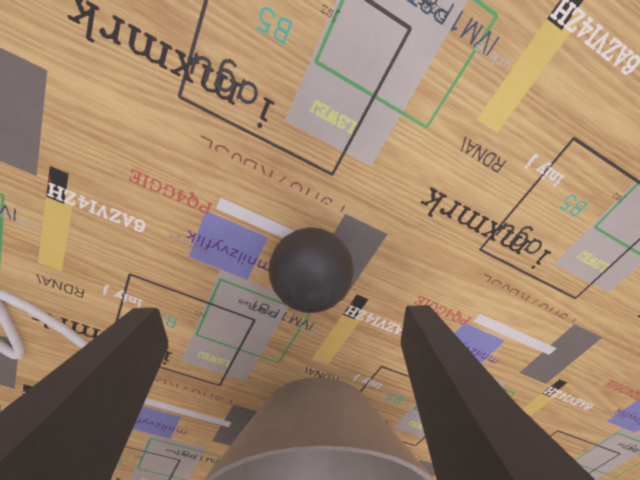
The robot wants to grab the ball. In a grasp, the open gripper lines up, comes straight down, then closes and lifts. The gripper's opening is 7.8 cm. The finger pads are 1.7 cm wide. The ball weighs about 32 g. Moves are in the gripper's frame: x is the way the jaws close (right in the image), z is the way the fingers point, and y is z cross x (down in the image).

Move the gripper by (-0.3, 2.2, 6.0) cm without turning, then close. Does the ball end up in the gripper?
Yes

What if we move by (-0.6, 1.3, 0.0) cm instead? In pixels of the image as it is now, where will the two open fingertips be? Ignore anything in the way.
(155, 354) and (381, 352)

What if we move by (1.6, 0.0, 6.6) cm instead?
(250, 236) and (399, 235)

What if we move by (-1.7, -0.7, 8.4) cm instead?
(196, 212) and (334, 211)

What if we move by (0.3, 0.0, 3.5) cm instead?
(208, 268) and (389, 266)

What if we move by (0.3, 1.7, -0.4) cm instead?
(180, 370) and (409, 368)

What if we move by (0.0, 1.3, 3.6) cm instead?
(206, 291) and (378, 289)

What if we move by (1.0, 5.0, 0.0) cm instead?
(218, 421) and (413, 418)

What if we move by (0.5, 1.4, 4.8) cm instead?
(225, 278) and (384, 277)
